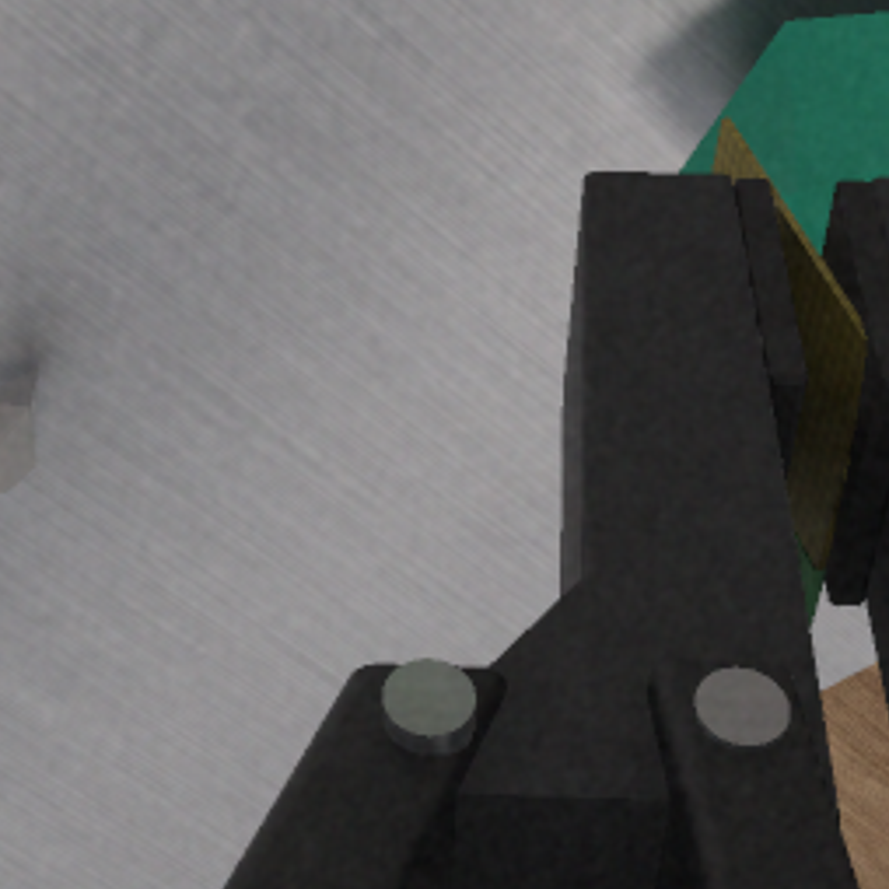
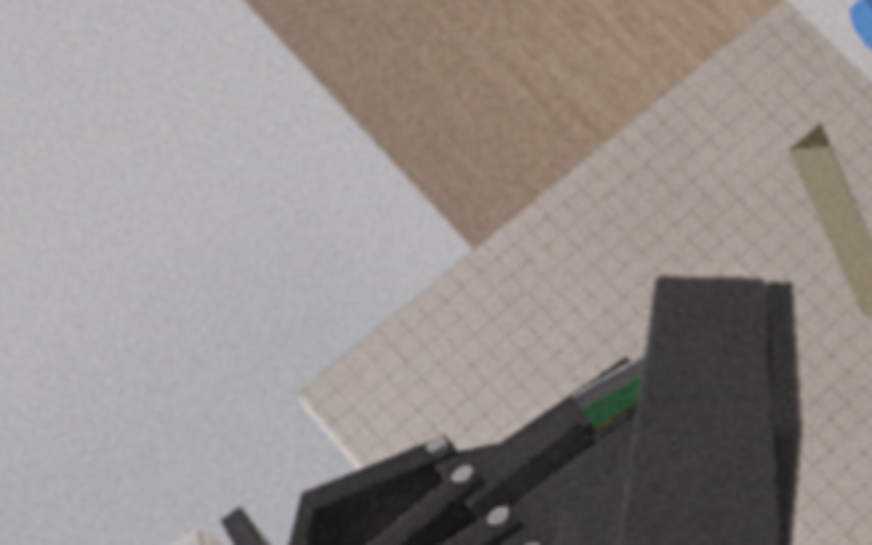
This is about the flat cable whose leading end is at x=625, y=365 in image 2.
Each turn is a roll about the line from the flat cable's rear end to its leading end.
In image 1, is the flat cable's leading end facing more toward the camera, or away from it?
Away
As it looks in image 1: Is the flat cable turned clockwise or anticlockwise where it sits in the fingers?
Anticlockwise
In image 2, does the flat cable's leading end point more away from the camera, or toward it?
Toward
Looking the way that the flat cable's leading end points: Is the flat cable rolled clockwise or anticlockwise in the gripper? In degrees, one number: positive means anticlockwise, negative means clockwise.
15
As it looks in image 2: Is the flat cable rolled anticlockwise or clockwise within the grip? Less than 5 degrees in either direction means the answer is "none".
Clockwise
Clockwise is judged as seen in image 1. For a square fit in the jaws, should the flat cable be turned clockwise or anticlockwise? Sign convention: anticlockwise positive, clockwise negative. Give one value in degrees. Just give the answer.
-15
